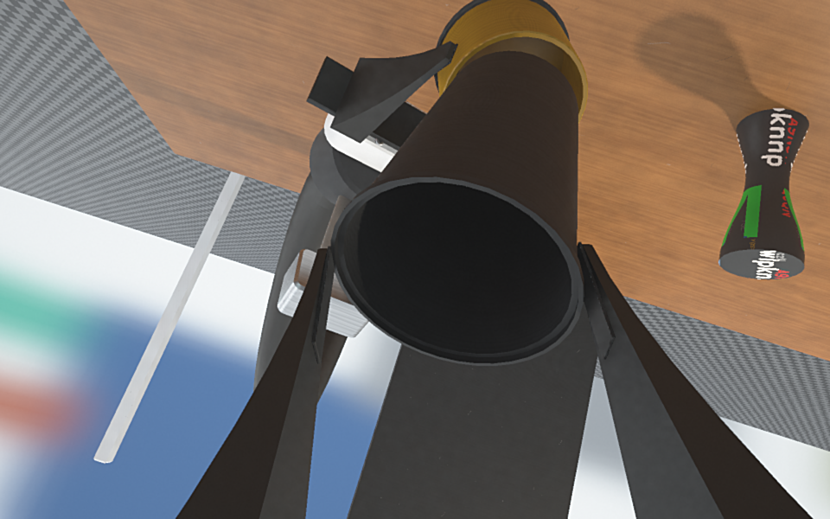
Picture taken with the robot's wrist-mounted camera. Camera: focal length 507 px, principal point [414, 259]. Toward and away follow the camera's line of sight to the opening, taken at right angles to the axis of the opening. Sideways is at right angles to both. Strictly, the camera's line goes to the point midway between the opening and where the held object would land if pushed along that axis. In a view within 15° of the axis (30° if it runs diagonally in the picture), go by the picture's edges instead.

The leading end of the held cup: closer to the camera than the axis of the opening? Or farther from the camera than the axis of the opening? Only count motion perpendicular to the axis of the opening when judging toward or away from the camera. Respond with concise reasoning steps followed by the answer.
Leading end at [508, 118], opening at [513, 106]
Gap along the axis ≈ 12.8 mm
Pushed straight in, it lands at [503, 100]
Its miss has a component of 8.7 px closer to the camera
Scale that way ≈ 2.51 px/mm
Offset = 8.7 / 2.51 = 3.5 mm
Answer: Closer
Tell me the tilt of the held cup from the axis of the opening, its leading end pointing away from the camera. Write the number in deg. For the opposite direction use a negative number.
7
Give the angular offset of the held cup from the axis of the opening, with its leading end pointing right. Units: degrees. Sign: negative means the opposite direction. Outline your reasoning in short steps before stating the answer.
Leading end at [508, 118]
50 mm back along its center line: [477, 205]
If it were straight, that would be at [534, 211]
The difference has a component of 52.7 px left
At about 3.78 px/mm, that's 52.7 / 3.78 = 13.9 mm
Its tail end leans asin(13.9 / 50) = 16° that way, so its leading end points right
Answer: 16
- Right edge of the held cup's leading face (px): [577, 102]
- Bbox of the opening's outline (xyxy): [446, 37, 582, 163]
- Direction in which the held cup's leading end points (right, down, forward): [0.30, -0.66, 0.69]
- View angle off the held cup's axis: 28°
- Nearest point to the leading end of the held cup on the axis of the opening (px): [519, 124]
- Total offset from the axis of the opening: 4.4 mm
